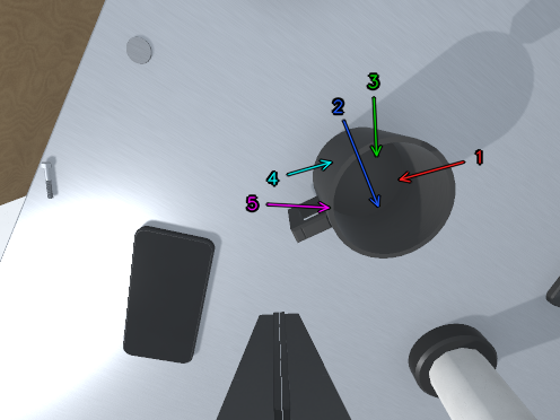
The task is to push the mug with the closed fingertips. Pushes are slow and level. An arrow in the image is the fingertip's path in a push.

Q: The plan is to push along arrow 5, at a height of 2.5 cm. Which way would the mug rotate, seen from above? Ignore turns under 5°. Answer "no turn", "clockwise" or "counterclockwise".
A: counterclockwise
